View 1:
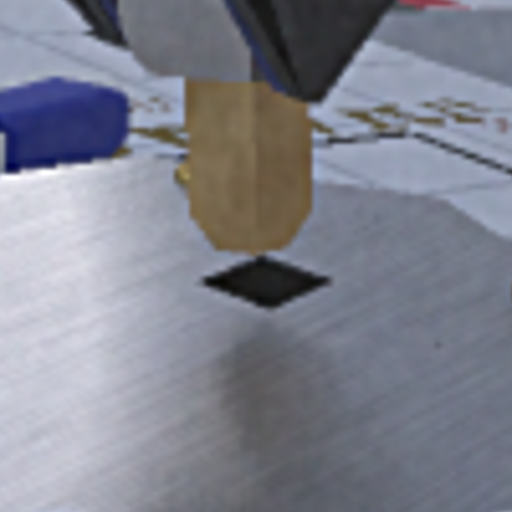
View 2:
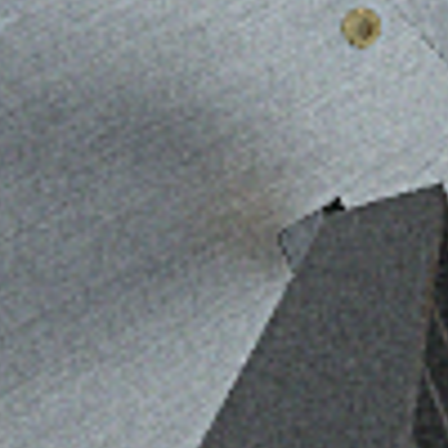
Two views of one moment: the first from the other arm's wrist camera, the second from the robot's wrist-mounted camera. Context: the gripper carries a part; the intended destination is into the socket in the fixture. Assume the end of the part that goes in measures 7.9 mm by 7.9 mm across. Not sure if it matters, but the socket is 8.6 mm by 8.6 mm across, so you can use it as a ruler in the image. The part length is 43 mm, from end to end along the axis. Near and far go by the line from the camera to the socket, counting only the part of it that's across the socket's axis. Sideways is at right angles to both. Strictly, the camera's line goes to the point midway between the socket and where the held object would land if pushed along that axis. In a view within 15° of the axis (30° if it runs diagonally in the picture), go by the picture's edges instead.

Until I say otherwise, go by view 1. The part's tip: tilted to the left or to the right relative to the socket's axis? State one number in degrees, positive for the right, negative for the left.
+2
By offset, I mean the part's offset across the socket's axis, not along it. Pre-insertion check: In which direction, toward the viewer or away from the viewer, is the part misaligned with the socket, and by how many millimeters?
Toward the viewer, 3.1 mm
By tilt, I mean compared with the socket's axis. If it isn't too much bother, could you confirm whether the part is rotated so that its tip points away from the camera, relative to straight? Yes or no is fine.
No
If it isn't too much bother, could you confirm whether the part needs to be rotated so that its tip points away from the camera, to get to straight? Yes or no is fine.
Yes
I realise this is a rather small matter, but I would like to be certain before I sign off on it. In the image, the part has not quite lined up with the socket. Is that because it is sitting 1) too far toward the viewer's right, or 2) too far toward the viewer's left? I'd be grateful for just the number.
2
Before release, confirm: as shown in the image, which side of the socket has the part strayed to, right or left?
Left
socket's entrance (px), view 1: (265, 281)
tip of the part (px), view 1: (251, 248)
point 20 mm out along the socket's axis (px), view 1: (267, 71)
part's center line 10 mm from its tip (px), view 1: (248, 137)
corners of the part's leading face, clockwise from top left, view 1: (215, 249), (248, 242), (287, 247), (255, 255)
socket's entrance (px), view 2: (321, 246)
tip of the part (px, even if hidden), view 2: (321, 278)
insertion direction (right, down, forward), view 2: [-0.61, -0.23, 0.76]
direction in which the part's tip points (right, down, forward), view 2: [-0.65, -0.03, 0.76]
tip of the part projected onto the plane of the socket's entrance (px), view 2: (302, 267)
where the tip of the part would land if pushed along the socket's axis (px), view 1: (251, 295)
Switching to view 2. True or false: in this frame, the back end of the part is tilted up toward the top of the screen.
True
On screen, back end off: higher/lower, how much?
Higher, 11°
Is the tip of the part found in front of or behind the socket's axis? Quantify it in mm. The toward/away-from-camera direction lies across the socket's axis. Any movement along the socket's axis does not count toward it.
0.7 mm in front
